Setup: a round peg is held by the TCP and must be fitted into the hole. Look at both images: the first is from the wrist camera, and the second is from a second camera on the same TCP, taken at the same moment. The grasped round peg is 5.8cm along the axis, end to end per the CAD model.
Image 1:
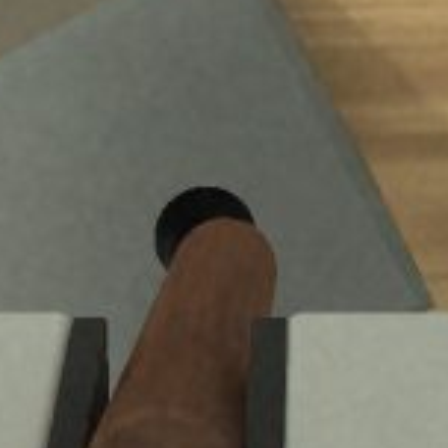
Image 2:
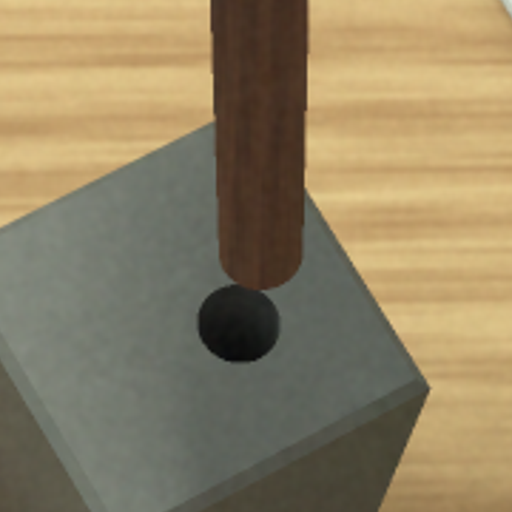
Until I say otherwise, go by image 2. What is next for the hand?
Tilt the round peg's tail end 7 deg right and 5 deg to the near side, pivoting on its leading end. Shift the round peg 0.5 mm left and 0.9 mm to the near side. Then guide it straight in.
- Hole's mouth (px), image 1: (205, 237)
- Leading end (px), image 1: (225, 269)
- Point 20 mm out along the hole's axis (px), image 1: (221, 324)
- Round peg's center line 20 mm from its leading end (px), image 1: (208, 325)
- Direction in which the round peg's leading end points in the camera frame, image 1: [0.00, 0.03, 1.00]
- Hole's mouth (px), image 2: (238, 323)
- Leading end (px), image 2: (260, 255)
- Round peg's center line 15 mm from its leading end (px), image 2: (260, 139)
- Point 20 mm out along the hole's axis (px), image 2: (264, 209)
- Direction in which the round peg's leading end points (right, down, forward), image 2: [0.01, 0.32, 0.95]
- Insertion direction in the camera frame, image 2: [-0.09, 0.21, 0.97]
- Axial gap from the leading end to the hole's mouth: 10.9 mm
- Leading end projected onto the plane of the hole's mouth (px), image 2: (247, 315)
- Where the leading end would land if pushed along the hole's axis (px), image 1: (216, 226)
